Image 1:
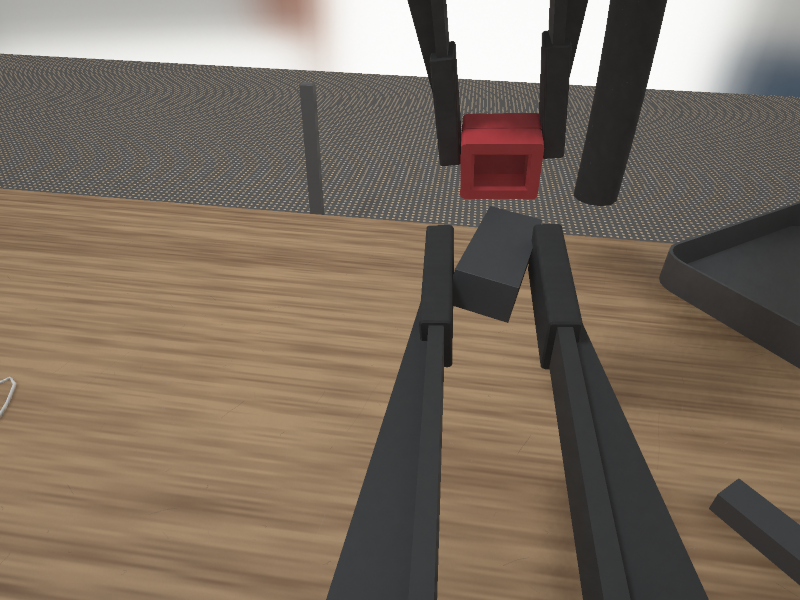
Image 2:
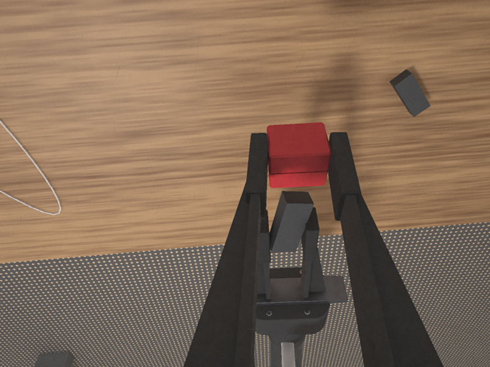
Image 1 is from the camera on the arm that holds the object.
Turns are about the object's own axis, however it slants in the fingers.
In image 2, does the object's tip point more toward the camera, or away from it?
Toward
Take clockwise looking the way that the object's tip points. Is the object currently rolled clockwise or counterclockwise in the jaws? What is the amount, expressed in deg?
Clockwise, 10°
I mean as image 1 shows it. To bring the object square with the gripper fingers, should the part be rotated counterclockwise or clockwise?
Counterclockwise
